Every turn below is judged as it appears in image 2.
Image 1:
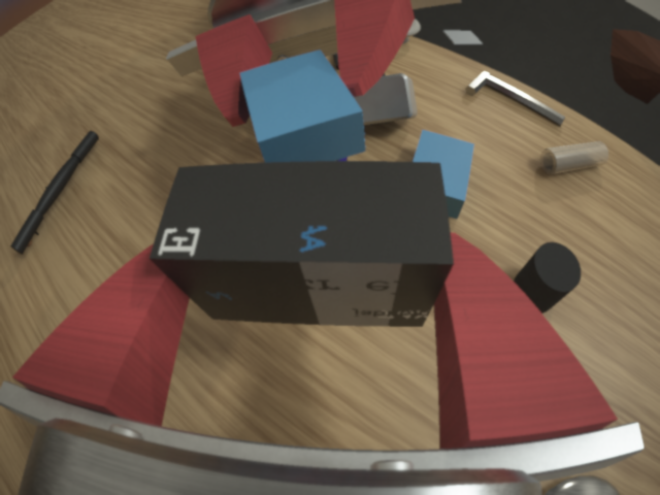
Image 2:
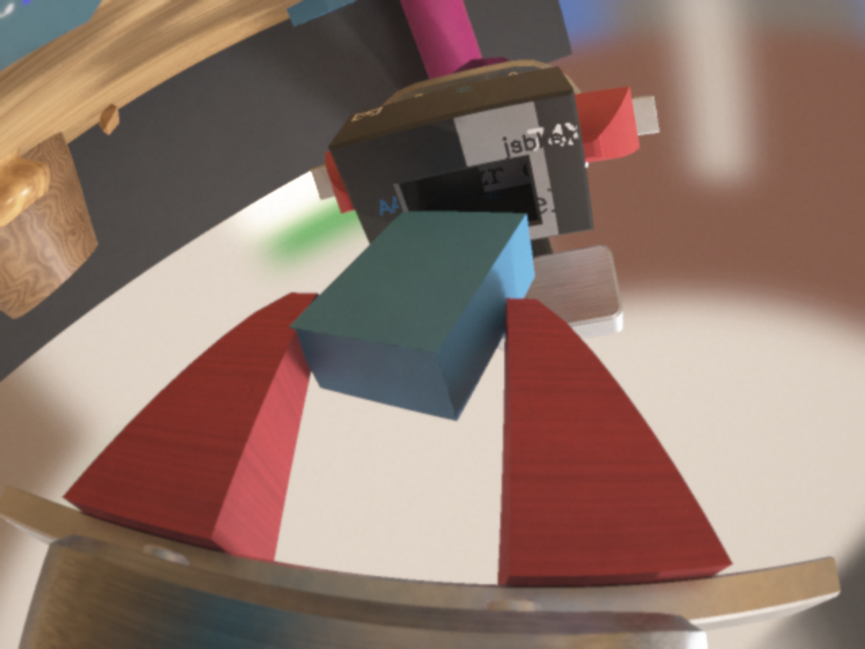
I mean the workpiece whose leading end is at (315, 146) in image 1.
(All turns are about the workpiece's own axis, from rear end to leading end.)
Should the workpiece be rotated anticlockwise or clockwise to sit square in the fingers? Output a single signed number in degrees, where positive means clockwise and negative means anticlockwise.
12
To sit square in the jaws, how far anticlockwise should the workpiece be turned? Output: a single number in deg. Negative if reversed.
-12
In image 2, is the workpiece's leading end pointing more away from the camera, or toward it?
away
